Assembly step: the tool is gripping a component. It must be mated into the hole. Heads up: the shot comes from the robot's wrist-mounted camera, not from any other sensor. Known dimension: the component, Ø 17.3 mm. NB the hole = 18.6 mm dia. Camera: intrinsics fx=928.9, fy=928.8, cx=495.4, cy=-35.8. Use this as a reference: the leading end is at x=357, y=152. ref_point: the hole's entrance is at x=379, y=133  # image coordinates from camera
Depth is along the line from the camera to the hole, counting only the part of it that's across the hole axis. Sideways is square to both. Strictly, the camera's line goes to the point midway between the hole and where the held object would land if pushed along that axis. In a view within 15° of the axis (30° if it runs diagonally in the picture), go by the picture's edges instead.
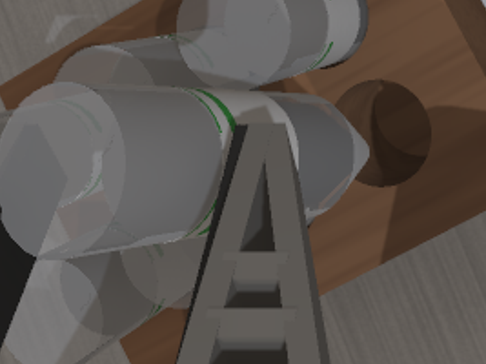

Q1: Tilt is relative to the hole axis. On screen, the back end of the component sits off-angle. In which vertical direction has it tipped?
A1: Up
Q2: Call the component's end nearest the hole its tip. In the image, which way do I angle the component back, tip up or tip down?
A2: Tip up
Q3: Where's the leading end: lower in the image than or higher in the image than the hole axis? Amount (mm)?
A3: Lower, 0.8 mm
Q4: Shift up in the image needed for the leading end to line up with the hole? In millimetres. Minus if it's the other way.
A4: 0.8
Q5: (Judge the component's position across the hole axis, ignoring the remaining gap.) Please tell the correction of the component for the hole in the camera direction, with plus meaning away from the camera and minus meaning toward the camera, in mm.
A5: +1.0 mm
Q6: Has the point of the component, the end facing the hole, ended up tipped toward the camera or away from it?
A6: Toward the camera
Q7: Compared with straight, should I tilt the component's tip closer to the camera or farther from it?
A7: Farther from the camera.
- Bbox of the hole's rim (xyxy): [328, 79, 431, 186]
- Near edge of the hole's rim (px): x=423, y=106
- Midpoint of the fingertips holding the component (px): x=149, y=150
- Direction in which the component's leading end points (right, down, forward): [0.38, 0.15, 0.91]
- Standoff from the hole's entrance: 14.9 mm
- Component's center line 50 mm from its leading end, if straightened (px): x=196, y=251
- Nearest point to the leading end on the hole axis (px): x=349, y=150
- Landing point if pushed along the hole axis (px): x=386, y=134
